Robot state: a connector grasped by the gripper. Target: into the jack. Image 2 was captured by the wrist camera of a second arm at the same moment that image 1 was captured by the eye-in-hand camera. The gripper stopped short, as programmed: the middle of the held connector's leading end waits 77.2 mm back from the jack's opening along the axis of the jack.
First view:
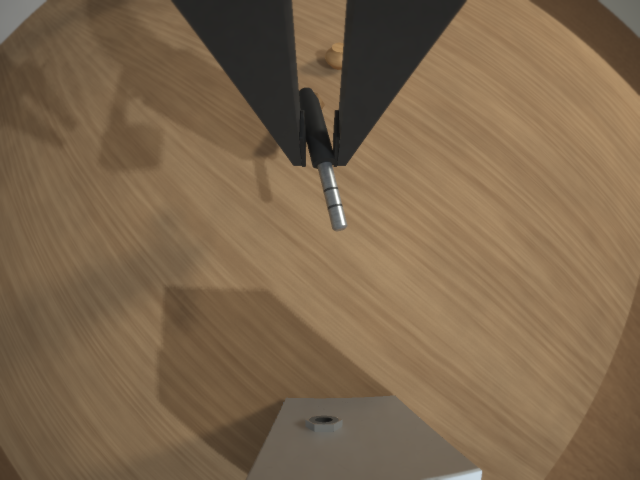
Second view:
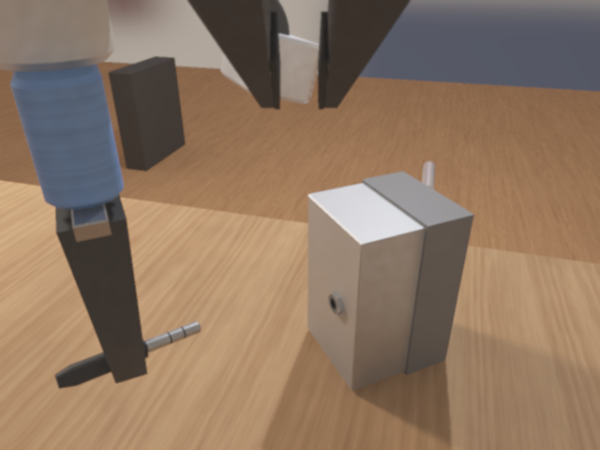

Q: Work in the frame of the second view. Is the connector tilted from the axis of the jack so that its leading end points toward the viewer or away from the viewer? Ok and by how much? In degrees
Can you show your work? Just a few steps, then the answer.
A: If it were straight, the connector would be seen about 83° from end-on
It's seen about 71° from end-on
Its tail end leans 83 - 71 = 12° toward the viewer, so its leading end points away from the viewer
Final answer: away, 12 degrees
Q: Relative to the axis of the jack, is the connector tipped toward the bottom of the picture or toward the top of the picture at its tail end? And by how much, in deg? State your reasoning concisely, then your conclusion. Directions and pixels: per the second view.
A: Leading end at x=199, y=326
50 mm back along its center line: x=103, y=363
If it were straight, that would be at x=99, y=354
The difference has a component of 9.8 px toward the bottom of the picture
At about 2.09 px/mm, that's 9.8 / 2.09 = 4.7 mm
Its tail end leans asin(4.7 / 50) = 5° that way, so its leading end points toward the top of the picture
Final answer: down, 5 degrees
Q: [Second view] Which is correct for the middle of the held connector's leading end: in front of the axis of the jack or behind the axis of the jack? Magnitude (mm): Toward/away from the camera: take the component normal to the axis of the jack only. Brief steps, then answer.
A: The second view: leading end at x=199, y=326, jack at x=333, y=304
The first view: leading end at x=340, y=229, jack at x=323, y=419
Let g be the gap along the axis, d the offset away from the second view's camera, and s the offset downward in the second view
s ≈ -8.8 mm
In the second view it looks 71.7 mm out along the axis: 0.92 g + 0.38 d + 0.01 s = 71.7
In the first view it looks 6.8 mm across the axis (right is positive): 0.74 d - 0.67 s = 6.8
Solving: g = 77.5 mm, d = 1.2 mm
Final answer: behind, 1.2 mm
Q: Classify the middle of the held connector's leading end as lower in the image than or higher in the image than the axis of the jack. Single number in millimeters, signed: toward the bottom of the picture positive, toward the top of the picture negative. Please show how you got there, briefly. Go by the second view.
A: Leading end at x=199, y=326, jack at x=333, y=304
Gap along the axis ≈ 77.2 mm
Pushed straight in, it lands at x=328, y=289
Its miss has a component of 15.2 px toward the top of the picture
Scale that way ≈ 1.73 px/mm
Offset = 15.2 / 1.73 = 8.8 mm
Final answer: -8.8
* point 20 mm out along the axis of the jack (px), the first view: x=323, y=372
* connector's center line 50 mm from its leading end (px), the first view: x=314, y=125
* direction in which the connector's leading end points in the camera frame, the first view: [0.22, 0.96, -0.19]
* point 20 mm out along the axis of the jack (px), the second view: x=302, y=313
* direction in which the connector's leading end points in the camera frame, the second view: [0.80, -0.24, 0.56]
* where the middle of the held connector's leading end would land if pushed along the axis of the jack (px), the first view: x=341, y=423
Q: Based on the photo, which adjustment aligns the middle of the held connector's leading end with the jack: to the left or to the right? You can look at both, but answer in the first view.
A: left
